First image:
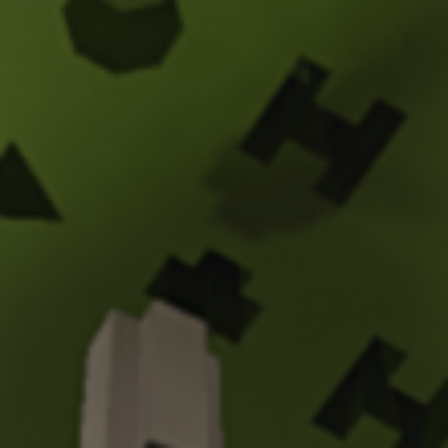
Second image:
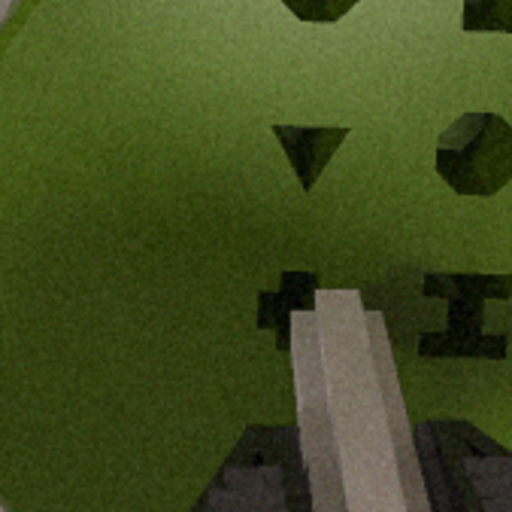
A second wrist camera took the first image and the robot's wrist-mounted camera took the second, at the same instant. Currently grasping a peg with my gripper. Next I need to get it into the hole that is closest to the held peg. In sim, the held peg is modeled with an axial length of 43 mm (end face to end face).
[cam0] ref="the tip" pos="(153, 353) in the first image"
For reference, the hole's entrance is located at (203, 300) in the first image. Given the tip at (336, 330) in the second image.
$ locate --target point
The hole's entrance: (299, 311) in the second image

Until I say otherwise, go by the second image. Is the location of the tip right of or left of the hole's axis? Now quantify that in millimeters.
right, 4.1 mm
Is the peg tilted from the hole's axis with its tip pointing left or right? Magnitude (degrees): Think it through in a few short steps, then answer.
Tip at (336, 330)
30 mm back along its center line: (364, 494)
If it were straight, that would be at (382, 481)
The difference has a component of 20.8 px left
At about 9.79 px/mm, that's 20.8 / 9.79 = 2.1 mm
Its rear end leans asin(2.1 / 30) = 4° that way, so its tip points right
=> right, 4°
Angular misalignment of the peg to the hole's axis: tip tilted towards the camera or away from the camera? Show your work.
If it were straight, the peg would be seen about 30° from end-on
It's seen about 31° from end-on
Its rear end leans 31 - 30 = 1° away from the camera, so its tip points towards the camera
=> towards
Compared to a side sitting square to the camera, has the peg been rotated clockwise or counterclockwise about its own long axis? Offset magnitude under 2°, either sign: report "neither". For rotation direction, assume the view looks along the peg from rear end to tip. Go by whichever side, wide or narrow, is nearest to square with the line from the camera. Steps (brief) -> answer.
Across its tip, its midline runs from (291, 330) to (381, 330)
Square to the camera, that would run from (292, 337) to (380, 324)
So it's rolled about 9° clockwise
=> clockwise
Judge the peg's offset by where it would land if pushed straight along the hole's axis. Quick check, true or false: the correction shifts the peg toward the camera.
False
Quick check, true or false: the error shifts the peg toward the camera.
True
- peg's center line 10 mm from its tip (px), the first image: (151, 426)
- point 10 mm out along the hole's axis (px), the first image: (203, 355)
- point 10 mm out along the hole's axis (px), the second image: (308, 348)
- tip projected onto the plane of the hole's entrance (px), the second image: (316, 266)
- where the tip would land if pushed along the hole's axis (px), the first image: (158, 255)
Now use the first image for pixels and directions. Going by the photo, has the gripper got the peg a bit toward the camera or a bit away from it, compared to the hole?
A bit toward the camera, 5.1 mm.
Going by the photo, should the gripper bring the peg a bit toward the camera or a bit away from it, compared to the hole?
A bit away from the camera, 5.1 mm.
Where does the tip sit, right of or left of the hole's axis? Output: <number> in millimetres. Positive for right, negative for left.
-5.0
